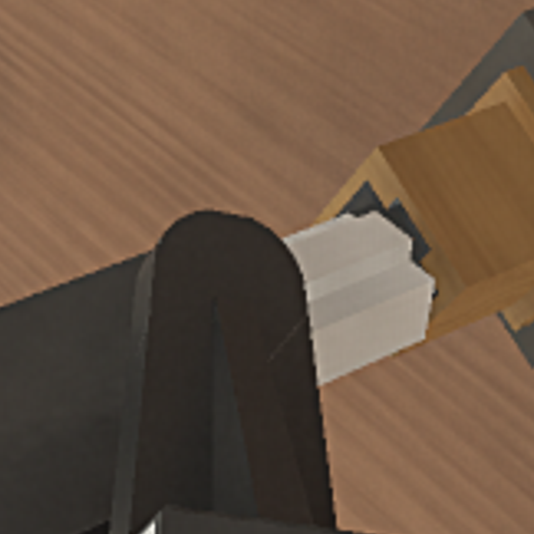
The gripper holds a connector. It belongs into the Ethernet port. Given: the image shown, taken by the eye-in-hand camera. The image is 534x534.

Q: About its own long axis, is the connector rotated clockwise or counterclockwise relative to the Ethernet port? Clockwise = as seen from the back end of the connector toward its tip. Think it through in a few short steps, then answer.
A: Across its tip, its midline runs from x=347, y=241 to x=431, y=308
Matched to the Ethernet port, that would run from x=355, y=220 to x=422, y=328
So it's rolled about 28° counterclockwise
=> Counterclockwise

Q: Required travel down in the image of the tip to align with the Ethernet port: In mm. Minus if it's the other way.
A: -1.7

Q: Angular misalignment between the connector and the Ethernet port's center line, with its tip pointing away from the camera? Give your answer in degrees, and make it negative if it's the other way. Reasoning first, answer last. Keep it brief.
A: Tip at x=388, y=274
30 mm back along its center line: x=106, y=391
If it were straight, that would be at x=111, y=386
The difference has a component of 6.9 px away from the camera
At about 5.61 px/mm, that's 6.9 / 5.61 = 1.2 mm
Its back end leans asin(1.2 / 30) = 2° that way, so its tip points toward the camera
=> -2

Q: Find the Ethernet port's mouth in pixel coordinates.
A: x=384, y=255

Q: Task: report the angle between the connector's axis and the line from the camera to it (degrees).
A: 55

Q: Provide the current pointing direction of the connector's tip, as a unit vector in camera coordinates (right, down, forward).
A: [0.83, -0.32, 0.45]

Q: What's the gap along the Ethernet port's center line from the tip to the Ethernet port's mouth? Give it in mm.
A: 1.4 mm

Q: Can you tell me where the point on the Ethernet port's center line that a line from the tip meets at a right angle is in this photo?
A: x=372, y=259
